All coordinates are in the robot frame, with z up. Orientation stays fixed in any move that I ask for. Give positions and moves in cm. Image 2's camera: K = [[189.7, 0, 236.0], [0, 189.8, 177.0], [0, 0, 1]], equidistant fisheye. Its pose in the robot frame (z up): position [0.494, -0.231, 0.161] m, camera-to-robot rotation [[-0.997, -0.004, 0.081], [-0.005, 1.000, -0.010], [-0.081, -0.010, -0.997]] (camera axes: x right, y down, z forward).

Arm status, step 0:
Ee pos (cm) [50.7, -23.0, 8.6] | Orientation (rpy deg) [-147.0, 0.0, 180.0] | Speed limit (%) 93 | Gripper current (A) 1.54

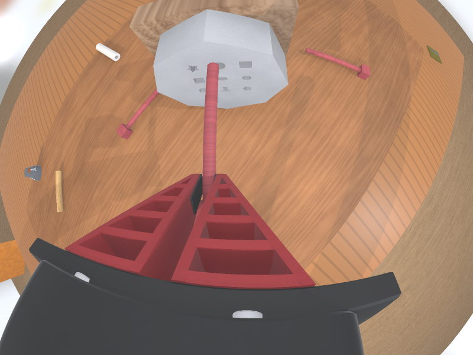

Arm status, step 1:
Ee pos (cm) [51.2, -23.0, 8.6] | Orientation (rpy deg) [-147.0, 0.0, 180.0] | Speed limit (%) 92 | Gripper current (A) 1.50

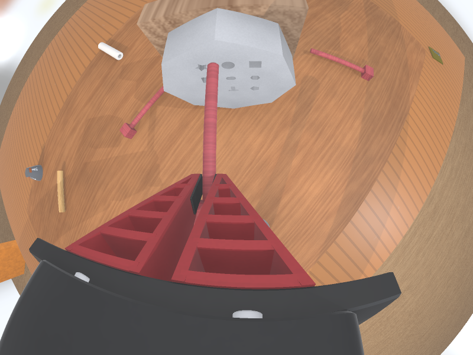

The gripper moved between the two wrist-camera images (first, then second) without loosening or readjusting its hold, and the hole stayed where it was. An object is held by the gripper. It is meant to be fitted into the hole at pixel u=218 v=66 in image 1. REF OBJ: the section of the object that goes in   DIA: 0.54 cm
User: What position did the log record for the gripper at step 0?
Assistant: [50.7, -23.0, 8.6]

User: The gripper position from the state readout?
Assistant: [51.2, -23.0, 8.6]

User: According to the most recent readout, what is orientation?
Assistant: [-147.0, 0.0, 180.0]

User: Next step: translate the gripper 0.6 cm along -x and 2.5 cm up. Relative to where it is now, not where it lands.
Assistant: [-0.6, 0.0, 2.5]
